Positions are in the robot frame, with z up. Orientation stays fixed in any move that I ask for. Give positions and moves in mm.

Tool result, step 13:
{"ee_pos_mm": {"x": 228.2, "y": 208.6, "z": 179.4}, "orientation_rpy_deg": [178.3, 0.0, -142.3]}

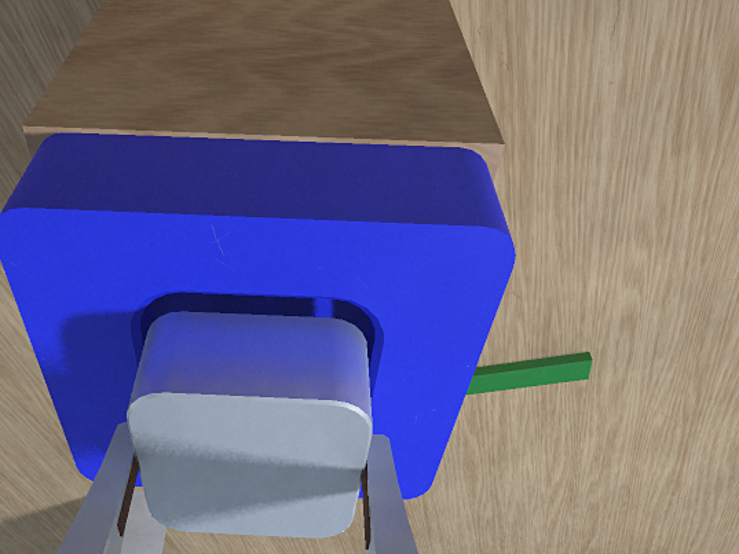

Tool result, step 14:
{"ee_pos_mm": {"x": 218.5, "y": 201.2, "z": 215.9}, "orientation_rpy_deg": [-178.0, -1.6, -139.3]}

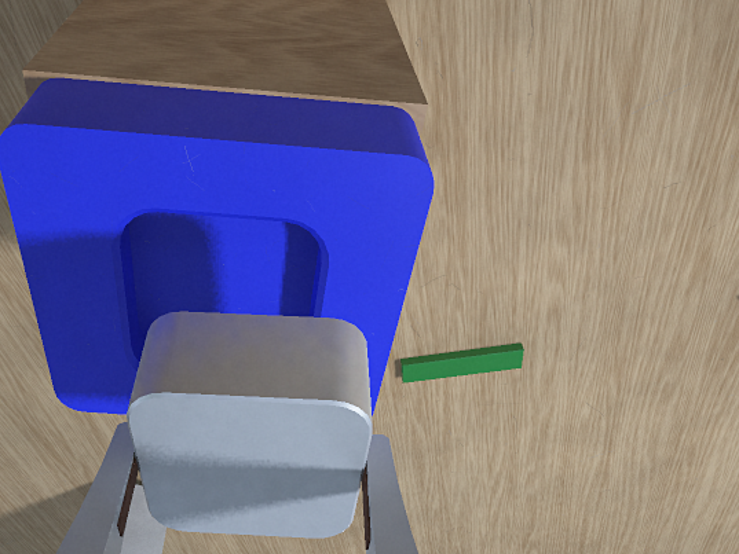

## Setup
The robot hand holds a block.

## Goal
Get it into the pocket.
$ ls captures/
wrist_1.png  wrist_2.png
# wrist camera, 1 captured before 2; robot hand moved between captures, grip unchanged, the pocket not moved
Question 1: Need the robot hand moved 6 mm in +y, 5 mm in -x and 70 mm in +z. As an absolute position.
{"x": 213.5, "y": 207.2, "z": 285.9}
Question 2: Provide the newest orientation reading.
[-178.0, -1.6, -139.3]
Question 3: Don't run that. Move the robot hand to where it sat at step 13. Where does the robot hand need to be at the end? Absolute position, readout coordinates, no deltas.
{"x": 228.2, "y": 208.6, "z": 179.4}
